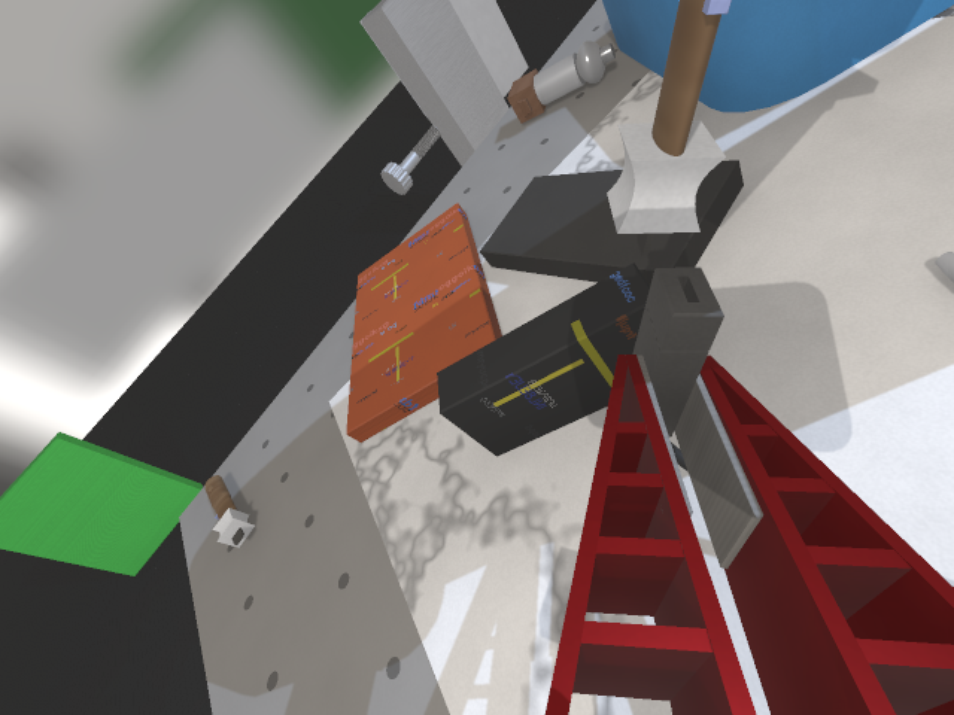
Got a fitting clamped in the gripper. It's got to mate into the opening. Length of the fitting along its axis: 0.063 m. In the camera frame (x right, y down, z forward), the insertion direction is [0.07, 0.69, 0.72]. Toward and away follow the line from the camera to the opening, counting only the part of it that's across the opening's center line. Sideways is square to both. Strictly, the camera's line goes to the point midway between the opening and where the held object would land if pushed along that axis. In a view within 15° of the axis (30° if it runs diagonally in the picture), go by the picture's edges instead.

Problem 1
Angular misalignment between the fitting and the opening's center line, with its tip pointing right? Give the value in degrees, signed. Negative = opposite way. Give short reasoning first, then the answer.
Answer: Tip at x=641, y=248
30 mm back along its center line: x=694, y=28
If it were straight, that would be at x=691, y=26
The difference has a component of 3.7 px right
At about 9.21 px/mm, that's 3.7 / 9.21 = 0.4 mm
Its back end leans asin(0.4 / 30) = 1° that way, so its tip points left
Answer: -1
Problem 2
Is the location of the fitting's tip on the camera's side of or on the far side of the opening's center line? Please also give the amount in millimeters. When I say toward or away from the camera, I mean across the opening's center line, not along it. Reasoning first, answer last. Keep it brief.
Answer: Tip at x=641, y=248, opening at x=688, y=288
Gap along the axis ≈ 4.1 mm
Pushed straight in, it lands at x=636, y=269
Its miss has a component of 9.7 px away from the camera
Scale that way ≈ 3.48 px/mm
Offset = 9.7 / 3.48 = 2.8 mm
Answer: 2.8 mm to the far side
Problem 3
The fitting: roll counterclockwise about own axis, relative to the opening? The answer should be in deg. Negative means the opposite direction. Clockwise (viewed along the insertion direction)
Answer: 0
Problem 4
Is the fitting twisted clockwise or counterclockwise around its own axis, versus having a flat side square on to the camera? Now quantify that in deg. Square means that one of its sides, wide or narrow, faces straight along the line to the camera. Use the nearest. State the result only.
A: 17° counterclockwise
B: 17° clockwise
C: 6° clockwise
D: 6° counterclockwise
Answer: A
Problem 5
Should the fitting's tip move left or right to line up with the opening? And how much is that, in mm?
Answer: 8.7 mm right
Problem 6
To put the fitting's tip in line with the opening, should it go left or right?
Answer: Right
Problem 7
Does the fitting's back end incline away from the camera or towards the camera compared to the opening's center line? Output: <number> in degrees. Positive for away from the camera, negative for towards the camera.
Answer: -2
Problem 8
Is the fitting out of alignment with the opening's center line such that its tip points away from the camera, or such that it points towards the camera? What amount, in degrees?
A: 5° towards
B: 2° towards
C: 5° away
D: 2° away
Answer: D
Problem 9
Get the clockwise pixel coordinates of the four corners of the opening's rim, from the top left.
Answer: x=677, y=276, x=688, y=276, x=699, y=302, x=687, y=302
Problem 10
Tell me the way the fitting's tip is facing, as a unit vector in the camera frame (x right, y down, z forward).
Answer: [0.08, 0.67, 0.74]
